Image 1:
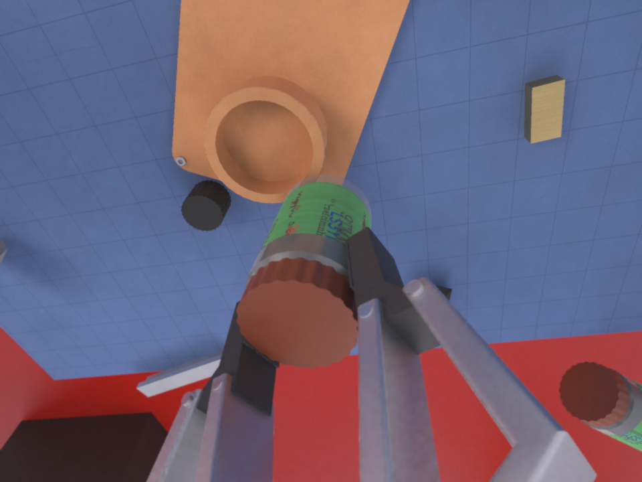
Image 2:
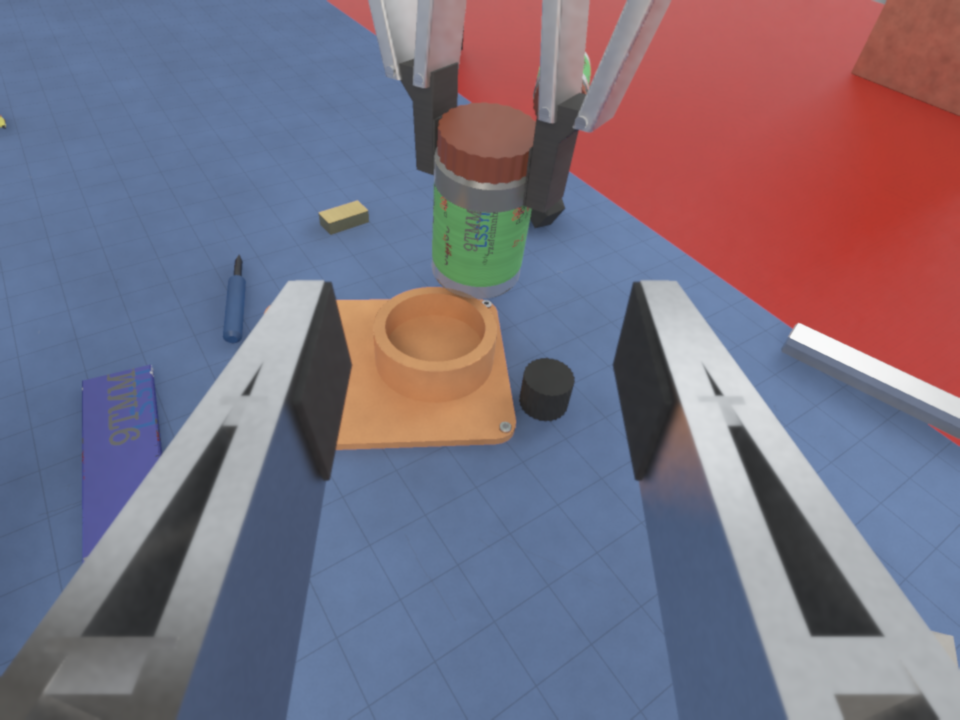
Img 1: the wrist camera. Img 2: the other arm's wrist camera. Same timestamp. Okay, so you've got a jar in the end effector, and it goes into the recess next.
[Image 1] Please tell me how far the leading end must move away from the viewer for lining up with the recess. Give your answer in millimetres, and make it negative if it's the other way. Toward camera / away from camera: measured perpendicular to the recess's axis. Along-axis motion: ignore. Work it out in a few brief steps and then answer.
Image 1: leading end at (327, 213), recess at (264, 150)
Image 2: leading end at (475, 270), recess at (435, 325)
Let g be the gap along the axis, d the offset away from image 1's camera, and s the offset to the right in image 1
s ≈ 37.6 mm
In image 1 it looks 14.2 mm out along the axis: 0.43 g + 0.88 d - 0.21 s = 14.2
In image 2 it looks 29.3 mm out along the axis: 0.73 g + 0.06 d + 0.68 s = 29.3
Solving: g = 3.2 mm, d = 23.6 mm
=> -23.6
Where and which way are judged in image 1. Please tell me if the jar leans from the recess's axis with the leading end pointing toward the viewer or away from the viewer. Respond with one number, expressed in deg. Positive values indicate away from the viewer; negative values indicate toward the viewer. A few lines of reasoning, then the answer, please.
Leading end at (327, 213)
50 mm back along its center line: (310, 274)
If it were straight, that would be at (321, 277)
The difference has a component of 0.1 px toward the viewer
At about 1.86 px/mm, that's 0.1 / 1.86 = 0.1 mm
Its tail end leans asin(0.1 / 50) = 0° that way
=> 0
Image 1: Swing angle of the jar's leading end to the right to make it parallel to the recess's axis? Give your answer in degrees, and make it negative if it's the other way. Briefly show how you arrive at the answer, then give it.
Leading end at (327, 213)
50 mm back along its center line: (310, 274)
If it were straight, that would be at (321, 277)
The difference has a component of 11.1 px to the left
At about 2.42 px/mm, that's 11.1 / 2.42 = 4.6 mm
Its tail end leans asin(4.6 / 50) = 5° that way, so its leading end points to the right
=> -5
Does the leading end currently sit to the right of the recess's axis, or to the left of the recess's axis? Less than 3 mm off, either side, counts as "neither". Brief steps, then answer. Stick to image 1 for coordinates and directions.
Leading end at (327, 213), recess at (264, 150)
Gap along the axis ≈ 3.1 mm
Pushed straight in, it lands at (327, 210)
Its miss has a component of 75.3 px to the right
Scale that way ≈ 2.0 px/mm
Offset = 75.3 / 2.0 = 37.6 mm
=> right
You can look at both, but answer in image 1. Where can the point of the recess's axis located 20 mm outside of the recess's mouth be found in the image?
(256, 168)
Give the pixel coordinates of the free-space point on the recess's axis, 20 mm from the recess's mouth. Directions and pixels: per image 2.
(436, 292)
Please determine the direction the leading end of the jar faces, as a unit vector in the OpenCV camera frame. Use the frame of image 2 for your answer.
[-0.08, 0.64, 0.76]
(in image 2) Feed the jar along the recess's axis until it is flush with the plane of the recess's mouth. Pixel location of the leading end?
(475, 274)
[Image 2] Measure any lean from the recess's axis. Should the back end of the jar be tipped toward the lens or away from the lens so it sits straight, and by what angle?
Away from the lens, 5°
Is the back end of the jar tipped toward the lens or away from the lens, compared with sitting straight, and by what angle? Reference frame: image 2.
Toward the lens, 5°
